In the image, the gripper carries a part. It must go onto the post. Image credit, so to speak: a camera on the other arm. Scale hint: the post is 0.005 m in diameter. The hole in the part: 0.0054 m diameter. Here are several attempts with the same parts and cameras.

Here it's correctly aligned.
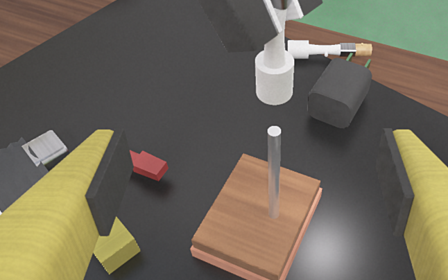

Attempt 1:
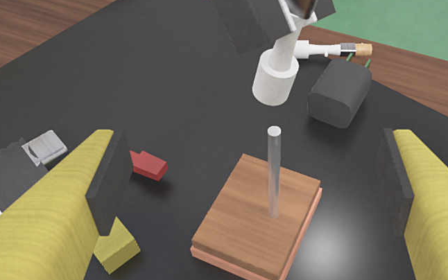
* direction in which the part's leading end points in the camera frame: [-0.21, 0.55, 0.81]
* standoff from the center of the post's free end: 22 mm

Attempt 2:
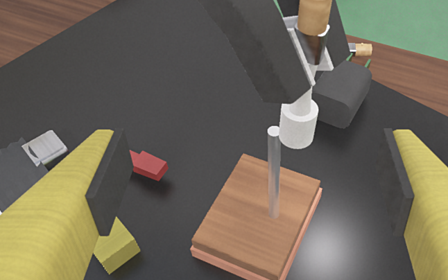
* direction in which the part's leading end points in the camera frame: [-0.06, 0.66, 0.75]
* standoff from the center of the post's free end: 5 mm

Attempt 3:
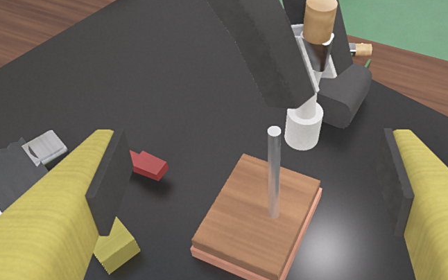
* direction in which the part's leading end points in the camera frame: [-0.05, 0.64, 0.77]
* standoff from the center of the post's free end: 1 mm

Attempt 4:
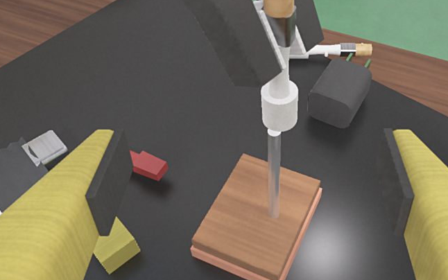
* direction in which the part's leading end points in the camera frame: [0.02, 0.63, 0.78]
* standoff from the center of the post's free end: 9 mm

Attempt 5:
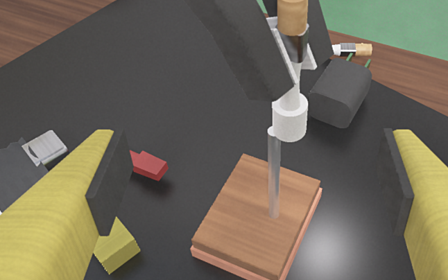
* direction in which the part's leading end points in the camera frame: [0.01, 0.63, 0.78]
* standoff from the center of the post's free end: 2 mm

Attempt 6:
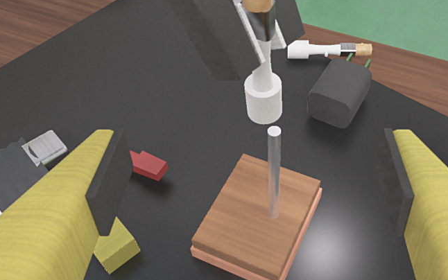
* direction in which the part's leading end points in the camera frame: [0.03, 0.60, 0.80]
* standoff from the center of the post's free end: 10 mm

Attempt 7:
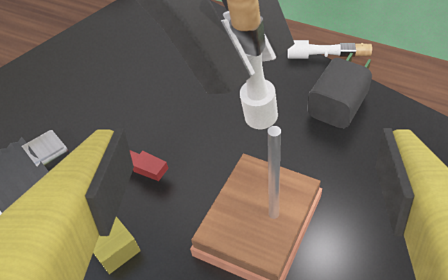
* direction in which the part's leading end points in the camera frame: [0.08, 0.55, 0.83]
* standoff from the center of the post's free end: 5 mm
